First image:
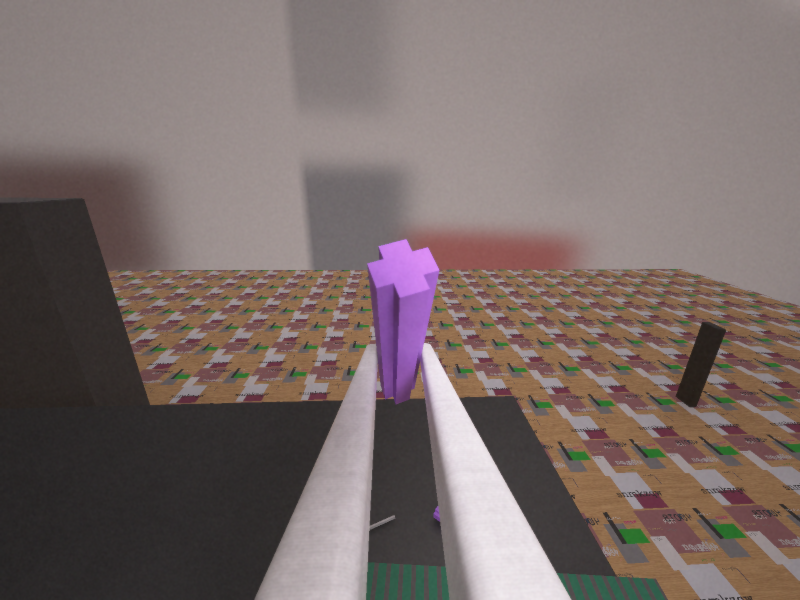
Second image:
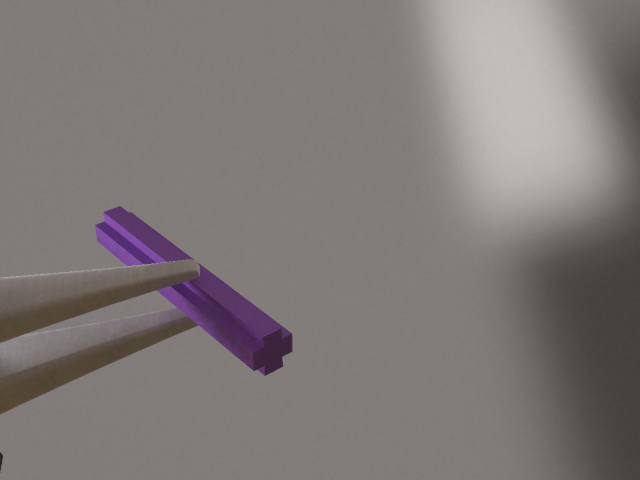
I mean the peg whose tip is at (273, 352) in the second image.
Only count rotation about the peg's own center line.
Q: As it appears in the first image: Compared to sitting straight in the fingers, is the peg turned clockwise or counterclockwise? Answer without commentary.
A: counterclockwise

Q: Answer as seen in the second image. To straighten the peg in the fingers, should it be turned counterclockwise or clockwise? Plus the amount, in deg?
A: counterclockwise, 19°

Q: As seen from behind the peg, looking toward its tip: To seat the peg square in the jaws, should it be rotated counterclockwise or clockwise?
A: clockwise
